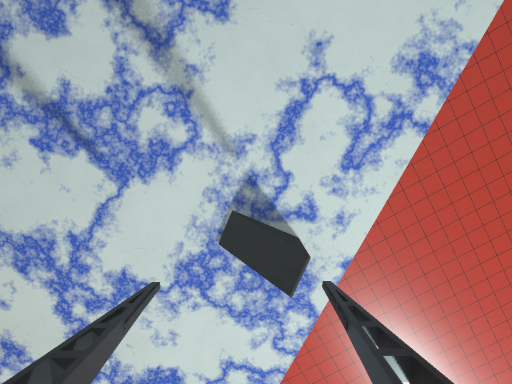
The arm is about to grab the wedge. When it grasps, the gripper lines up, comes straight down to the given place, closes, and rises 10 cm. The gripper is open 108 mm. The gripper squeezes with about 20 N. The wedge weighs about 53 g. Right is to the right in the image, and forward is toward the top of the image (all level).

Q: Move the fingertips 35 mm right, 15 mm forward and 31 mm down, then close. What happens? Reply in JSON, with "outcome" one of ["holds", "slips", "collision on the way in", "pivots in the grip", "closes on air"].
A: {"outcome": "slips"}

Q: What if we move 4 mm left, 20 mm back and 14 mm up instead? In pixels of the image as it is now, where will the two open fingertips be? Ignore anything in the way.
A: (146, 328) and (321, 327)

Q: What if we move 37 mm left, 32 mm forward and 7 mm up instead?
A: (92, 241) and (267, 241)

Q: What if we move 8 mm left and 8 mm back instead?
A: (148, 296) and (309, 295)
